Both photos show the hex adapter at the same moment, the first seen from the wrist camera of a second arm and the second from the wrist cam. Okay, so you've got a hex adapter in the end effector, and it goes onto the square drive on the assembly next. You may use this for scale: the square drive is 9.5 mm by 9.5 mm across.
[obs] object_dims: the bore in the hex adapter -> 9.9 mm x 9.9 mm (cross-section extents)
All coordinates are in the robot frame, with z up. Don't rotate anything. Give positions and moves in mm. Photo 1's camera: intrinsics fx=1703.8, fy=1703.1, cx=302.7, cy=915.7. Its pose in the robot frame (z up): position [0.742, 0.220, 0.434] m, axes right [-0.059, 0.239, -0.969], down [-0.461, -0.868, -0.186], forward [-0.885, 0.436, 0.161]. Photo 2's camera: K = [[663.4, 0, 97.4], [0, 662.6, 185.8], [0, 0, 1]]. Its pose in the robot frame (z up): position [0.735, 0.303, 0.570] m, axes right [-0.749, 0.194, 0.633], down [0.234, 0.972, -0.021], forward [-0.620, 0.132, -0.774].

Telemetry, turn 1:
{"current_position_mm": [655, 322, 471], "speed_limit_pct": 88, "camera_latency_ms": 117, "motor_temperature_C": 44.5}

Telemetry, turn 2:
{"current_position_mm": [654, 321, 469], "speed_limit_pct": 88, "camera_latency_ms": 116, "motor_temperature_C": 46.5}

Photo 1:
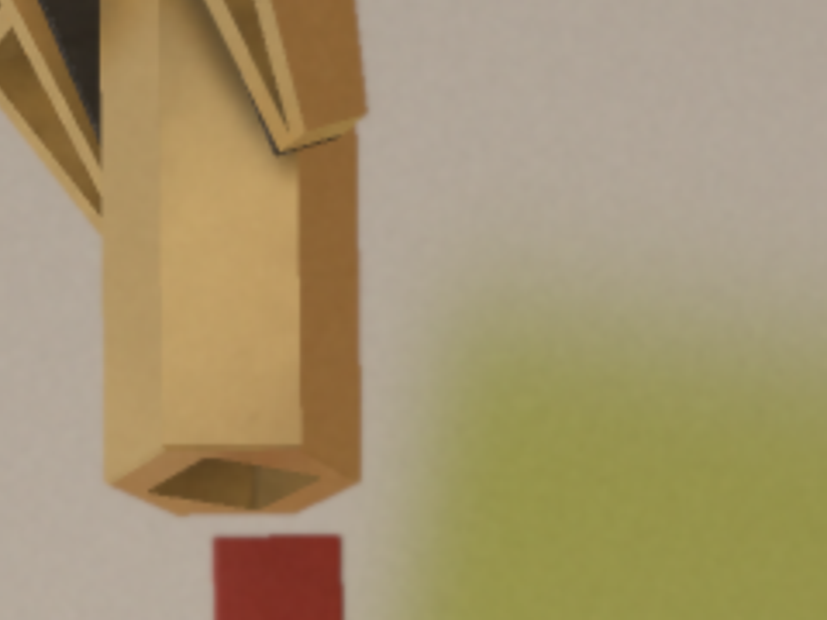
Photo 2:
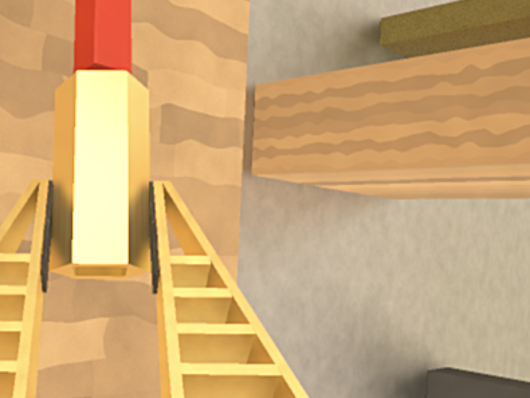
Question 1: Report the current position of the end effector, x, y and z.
[654, 321, 469]

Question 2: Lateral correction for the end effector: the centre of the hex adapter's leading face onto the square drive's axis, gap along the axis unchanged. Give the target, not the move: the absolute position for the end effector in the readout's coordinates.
[652, 323, 466]
